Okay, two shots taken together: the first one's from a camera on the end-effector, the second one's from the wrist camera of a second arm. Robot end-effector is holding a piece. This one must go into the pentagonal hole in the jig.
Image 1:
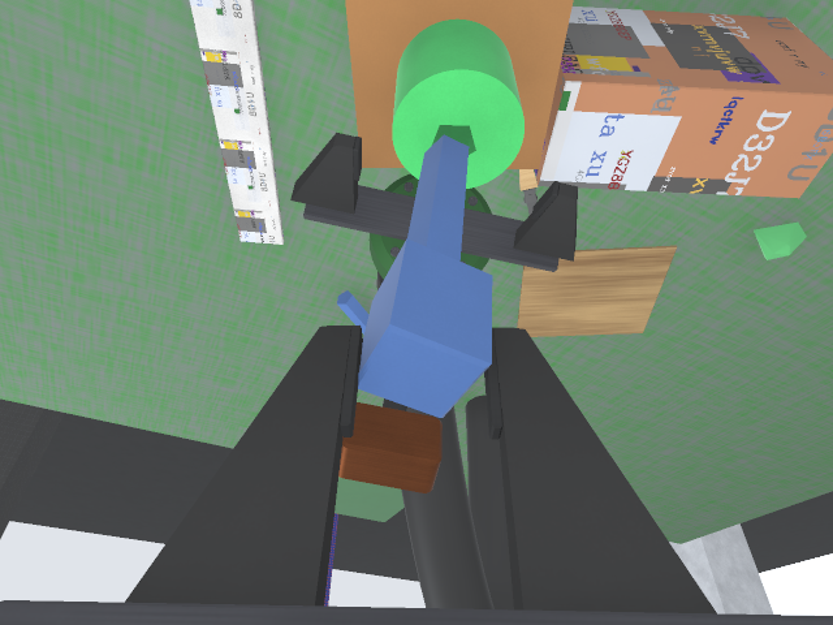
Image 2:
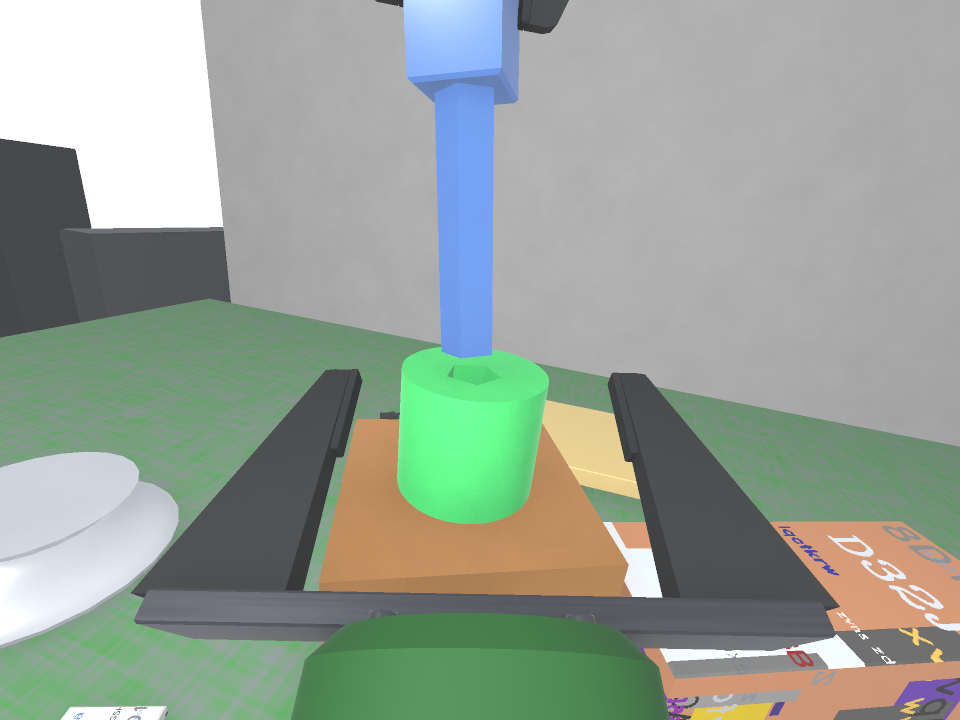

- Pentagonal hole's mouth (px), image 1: (453, 143)
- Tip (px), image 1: (447, 156)
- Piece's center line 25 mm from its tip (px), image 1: (442, 192)
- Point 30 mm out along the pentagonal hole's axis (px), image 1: (455, 192)
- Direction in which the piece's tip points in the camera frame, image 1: [0.11, -0.69, 0.71]
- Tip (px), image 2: (468, 351)
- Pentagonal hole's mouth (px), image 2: (473, 373)
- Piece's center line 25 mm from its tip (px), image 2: (468, 271)
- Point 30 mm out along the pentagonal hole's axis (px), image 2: (482, 282)
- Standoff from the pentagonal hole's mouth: 7.9 mm
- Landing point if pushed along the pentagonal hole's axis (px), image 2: (466, 374)
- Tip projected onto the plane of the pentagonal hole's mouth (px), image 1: (447, 144)

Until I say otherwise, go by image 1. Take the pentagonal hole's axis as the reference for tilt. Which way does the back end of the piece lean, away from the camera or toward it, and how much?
Toward the camera, 6 degrees.

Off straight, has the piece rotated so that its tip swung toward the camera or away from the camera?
Away from the camera

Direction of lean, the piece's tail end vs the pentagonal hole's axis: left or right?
Left

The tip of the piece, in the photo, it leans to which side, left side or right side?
right

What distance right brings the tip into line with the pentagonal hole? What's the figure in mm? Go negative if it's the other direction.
+2.3

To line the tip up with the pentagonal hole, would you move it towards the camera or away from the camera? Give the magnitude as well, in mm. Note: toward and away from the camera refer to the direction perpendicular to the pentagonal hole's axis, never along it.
0.3 mm towards

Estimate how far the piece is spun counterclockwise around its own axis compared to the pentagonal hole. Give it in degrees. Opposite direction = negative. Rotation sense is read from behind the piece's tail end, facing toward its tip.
-24

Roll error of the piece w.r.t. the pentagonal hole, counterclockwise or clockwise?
Clockwise
